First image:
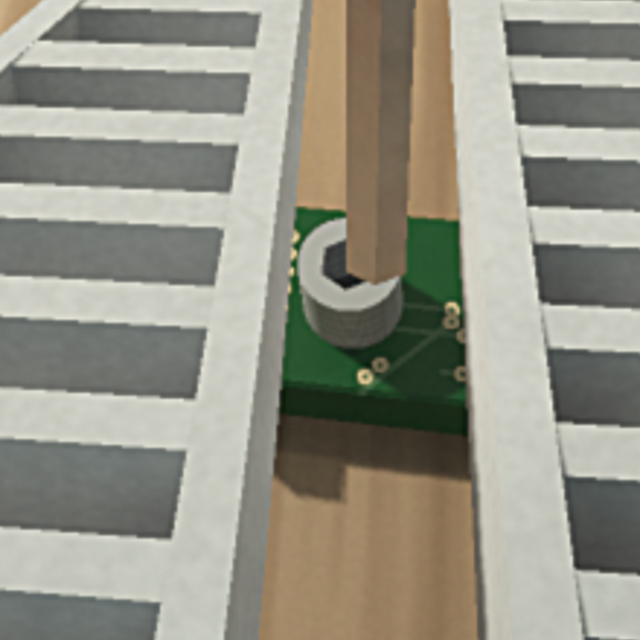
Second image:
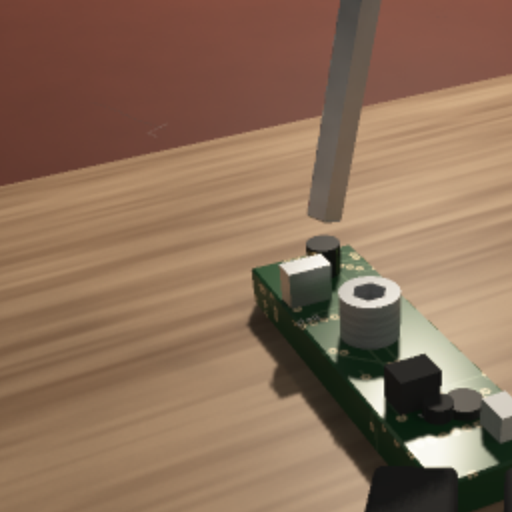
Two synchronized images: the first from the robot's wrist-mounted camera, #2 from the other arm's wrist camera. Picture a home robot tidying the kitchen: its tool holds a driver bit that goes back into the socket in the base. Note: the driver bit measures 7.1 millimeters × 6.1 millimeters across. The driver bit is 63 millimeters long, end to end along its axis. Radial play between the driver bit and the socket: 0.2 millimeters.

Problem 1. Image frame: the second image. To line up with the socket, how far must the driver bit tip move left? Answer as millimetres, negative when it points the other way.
-8
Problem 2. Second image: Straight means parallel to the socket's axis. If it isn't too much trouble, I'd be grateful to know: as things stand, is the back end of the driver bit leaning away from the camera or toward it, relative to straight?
Away
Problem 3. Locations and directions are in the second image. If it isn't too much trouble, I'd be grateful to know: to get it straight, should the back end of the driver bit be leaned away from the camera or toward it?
Toward
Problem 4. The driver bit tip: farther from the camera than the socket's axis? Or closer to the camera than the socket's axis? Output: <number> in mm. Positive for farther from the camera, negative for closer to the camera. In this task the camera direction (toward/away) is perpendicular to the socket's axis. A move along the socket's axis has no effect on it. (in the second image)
-10
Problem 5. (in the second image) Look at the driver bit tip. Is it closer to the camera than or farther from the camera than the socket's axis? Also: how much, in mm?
Closer, 10 mm
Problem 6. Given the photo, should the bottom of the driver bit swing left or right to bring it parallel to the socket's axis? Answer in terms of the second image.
Right
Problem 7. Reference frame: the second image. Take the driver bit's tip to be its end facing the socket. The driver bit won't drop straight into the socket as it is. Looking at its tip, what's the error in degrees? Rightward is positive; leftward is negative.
-12.4°
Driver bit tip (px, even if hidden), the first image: (375, 262)
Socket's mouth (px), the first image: (348, 263)
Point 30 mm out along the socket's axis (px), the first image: (333, 116)
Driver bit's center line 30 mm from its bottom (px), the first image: (380, 36)
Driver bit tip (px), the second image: (323, 216)
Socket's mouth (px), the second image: (369, 291)
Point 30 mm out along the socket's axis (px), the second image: (366, 140)
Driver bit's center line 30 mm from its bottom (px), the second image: (355, 31)
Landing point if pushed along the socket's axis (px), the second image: (329, 317)
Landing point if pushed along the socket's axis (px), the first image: (382, 354)
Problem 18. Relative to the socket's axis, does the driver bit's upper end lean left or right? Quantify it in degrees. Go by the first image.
Right, 4.2°
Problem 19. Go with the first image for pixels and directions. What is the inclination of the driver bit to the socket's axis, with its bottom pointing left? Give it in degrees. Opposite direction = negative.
4.2
